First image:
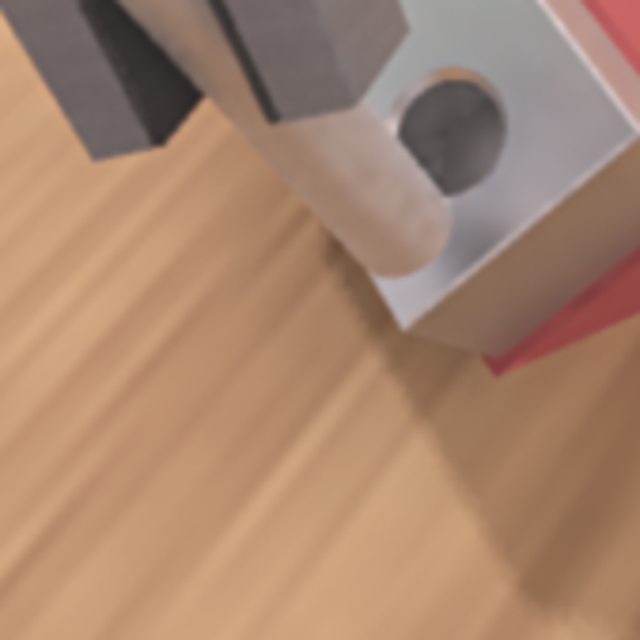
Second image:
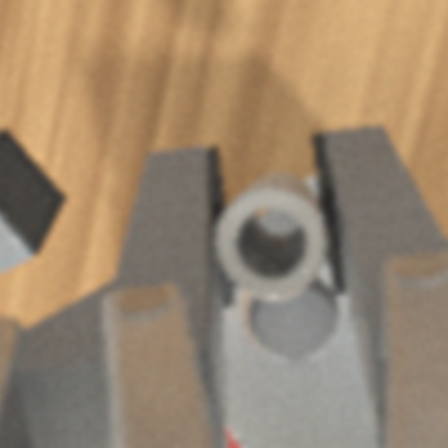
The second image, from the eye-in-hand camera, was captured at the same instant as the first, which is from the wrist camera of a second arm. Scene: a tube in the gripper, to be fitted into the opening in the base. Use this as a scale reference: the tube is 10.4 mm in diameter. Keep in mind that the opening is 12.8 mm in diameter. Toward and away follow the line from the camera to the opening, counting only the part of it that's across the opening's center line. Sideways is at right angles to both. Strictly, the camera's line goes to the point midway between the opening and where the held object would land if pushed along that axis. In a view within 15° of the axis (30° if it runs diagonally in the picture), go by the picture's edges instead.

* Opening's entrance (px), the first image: (442, 135)
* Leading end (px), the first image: (404, 232)
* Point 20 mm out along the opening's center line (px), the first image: (341, 84)
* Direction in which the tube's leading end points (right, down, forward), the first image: [0.51, 0.56, 0.65]
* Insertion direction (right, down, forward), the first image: [0.56, 0.24, 0.79]
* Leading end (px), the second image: (280, 210)
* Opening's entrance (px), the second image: (293, 310)
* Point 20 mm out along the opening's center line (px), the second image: (287, 274)
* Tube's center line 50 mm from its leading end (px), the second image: (272, 239)
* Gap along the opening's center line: 8.5 mm
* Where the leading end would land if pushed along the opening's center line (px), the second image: (283, 227)
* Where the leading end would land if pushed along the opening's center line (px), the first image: (445, 248)

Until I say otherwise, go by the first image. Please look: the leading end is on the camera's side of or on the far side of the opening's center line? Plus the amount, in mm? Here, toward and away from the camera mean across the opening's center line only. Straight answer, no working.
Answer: Camera's side, 5.9 mm

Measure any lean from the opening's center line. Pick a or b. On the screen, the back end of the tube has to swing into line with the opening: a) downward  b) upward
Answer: a

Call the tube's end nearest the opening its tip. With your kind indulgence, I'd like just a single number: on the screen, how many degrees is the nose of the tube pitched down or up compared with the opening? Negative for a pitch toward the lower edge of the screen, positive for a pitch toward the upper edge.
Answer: -19°

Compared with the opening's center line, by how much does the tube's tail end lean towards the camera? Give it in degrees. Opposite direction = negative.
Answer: -10

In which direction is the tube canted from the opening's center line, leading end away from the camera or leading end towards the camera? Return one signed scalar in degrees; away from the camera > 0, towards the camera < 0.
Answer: -10
